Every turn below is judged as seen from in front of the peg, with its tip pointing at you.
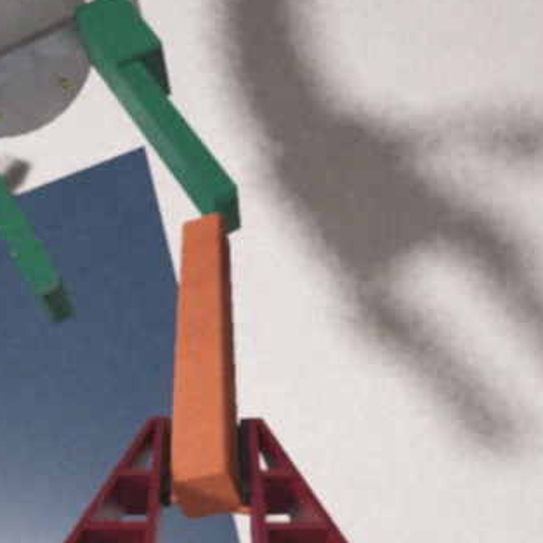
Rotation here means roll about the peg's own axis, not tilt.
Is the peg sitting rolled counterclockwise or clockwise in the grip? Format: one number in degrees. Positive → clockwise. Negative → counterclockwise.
+17
